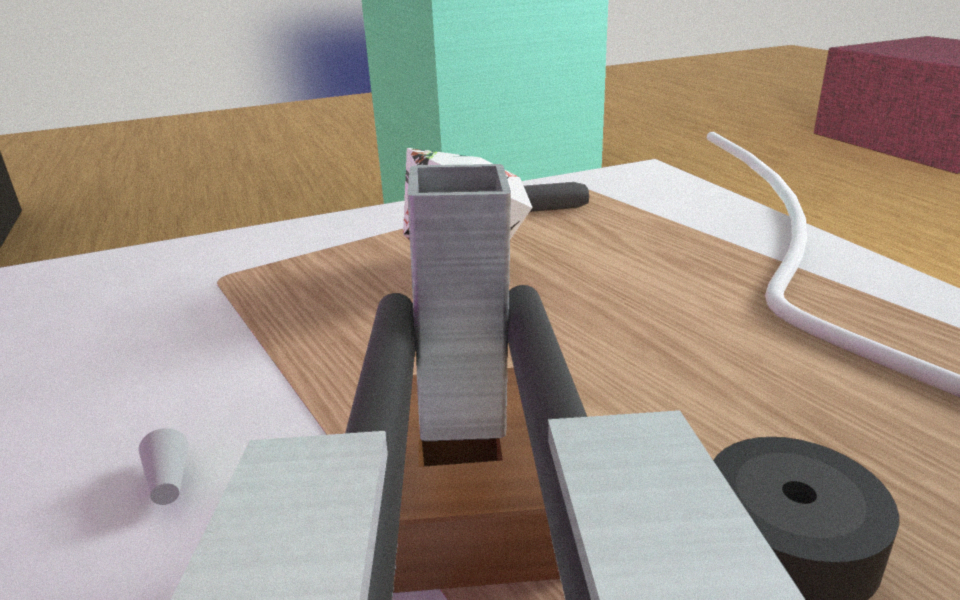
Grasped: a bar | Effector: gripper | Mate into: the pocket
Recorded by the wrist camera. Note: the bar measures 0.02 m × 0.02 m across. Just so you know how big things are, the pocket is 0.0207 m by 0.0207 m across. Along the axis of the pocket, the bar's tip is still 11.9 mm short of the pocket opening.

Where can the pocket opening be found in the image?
[459, 437]
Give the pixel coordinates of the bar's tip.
[461, 412]
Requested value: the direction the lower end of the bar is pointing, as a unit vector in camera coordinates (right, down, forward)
[0.00, 0.89, 0.46]
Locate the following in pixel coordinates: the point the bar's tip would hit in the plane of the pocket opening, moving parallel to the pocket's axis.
[464, 451]
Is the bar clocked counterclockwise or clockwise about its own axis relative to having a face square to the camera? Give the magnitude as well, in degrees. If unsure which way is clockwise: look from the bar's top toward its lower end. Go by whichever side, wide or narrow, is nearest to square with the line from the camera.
Counterclockwise, 1 deg
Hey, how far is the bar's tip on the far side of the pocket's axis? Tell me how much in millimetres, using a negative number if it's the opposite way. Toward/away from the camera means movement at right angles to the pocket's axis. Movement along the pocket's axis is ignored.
-5.9
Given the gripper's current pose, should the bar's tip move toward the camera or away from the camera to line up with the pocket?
Away
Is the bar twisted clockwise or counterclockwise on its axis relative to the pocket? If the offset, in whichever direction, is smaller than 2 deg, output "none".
none
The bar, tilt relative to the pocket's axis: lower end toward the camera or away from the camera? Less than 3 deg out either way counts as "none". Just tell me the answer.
none
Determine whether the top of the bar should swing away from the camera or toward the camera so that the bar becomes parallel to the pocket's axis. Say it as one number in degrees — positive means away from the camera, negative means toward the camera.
0
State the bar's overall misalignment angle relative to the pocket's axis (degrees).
2 deg
